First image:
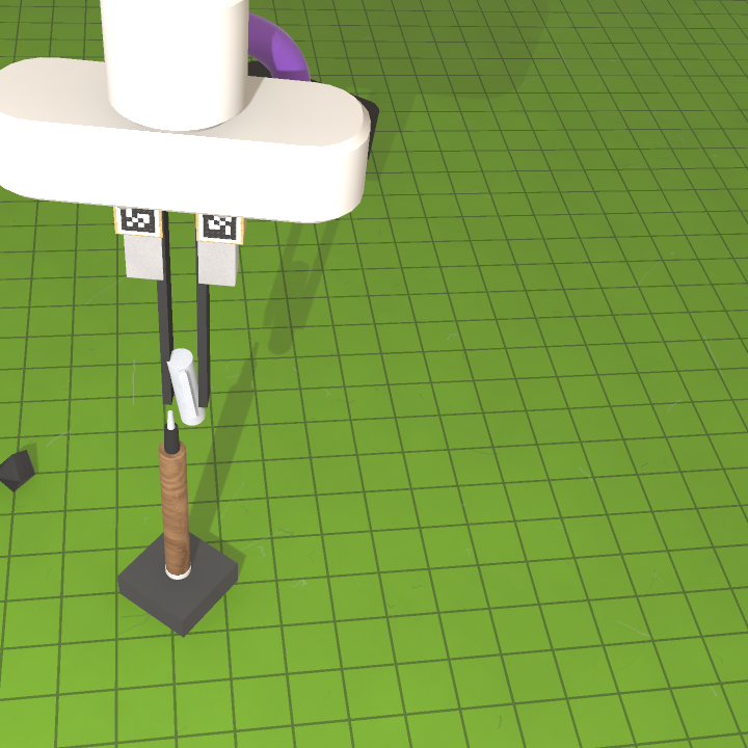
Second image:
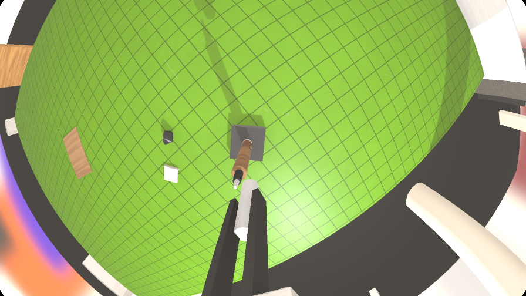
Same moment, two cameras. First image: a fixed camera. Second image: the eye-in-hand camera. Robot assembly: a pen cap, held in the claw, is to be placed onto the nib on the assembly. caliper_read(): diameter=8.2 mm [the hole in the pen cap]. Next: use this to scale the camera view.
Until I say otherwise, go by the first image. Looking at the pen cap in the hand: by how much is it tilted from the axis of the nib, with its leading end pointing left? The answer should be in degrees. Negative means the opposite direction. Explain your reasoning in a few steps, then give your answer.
Leading end at (193,415)
30 mm back along its center line: (183,374)
If it were straight, that would be at (191,367)
The difference has a component of 8.7 px left
At about 2.46 px/mm, that's 8.7 / 2.46 = 3.5 mm
Its rear end leans asin(3.5 / 30) = 7° that way, so its leading end points right
Answer: -7
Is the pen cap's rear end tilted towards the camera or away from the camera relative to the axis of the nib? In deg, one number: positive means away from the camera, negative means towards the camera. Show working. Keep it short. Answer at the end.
Leading end at (193,415)
30 mm back along its center line: (183,374)
If it were straight, that would be at (191,367)
The difference has a component of 5.9 px towards the camera
At about 1.74 px/mm, that's 5.9 / 1.74 = 3.4 mm
Its rear end leans asin(3.4 / 30) = 7° that way, so its leading end points away from the camera
Answer: -7
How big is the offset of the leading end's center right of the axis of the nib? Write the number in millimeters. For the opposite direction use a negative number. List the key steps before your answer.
Leading end at (193,415), nib at (170,412)
Gap along the axis ≈ 1.6 mm
Pushed straight on, it lands at (193,418)
Its miss has a component of 22.7 px right
Scale that way ≈ 2.34 px/mm
Offset = 22.7 / 2.34 = 9.7 mm
Answer: 9.7
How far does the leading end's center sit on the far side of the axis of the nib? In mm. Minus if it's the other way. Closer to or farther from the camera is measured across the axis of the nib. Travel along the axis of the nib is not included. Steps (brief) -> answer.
The first image: leading end at (193,415), nib at (170,412)
The second image: leading end at (250,185), nib at (235,187)
Let g be the gap along the axis, d the offset away from the first image's camera, and s the offset to the right in the first image
s ≈ 9.7 mm
In the first image it looks -2.1 mm out along the axis: 0.67 g + 0.74 d - 0.01 s = -2.1
In the second image it looks -4.0 mm out along the axis: 0.48 g - 0.52 d - 0.71 s = -4.0
Solving: g = 1.6 mm, d = -4.1 mm
Answer: -4.1
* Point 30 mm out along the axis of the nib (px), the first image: (167,363)
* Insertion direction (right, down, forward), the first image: [-0.09, 0.69, 0.71]
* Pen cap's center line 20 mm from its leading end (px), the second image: (247,206)
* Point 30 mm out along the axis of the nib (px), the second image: (228,213)
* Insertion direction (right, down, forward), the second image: [-0.01, -0.26, 0.96]
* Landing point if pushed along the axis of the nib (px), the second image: (250,184)
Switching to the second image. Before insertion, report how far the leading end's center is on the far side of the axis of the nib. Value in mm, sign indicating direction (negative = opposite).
-4.6
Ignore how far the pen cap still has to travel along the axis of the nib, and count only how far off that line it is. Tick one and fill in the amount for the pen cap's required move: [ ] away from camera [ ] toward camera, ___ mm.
Away from camera, 4.6 mm
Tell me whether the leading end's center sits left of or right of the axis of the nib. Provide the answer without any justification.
Right
